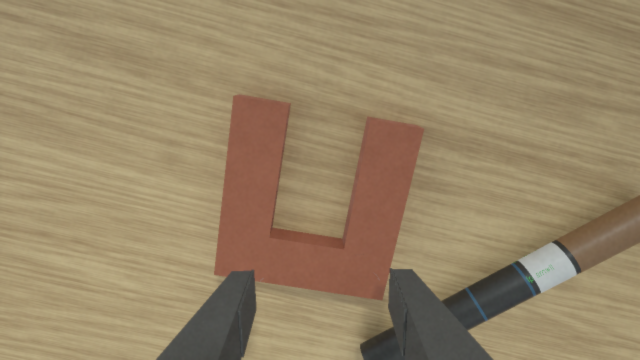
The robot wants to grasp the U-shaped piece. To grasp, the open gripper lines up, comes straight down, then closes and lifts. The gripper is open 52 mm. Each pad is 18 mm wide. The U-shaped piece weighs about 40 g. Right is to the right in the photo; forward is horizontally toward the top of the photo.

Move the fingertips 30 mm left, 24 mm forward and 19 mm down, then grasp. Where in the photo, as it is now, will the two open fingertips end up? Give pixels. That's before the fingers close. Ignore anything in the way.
(190, 214) and (313, 213)

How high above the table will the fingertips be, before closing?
7 mm

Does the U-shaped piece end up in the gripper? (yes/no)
yes
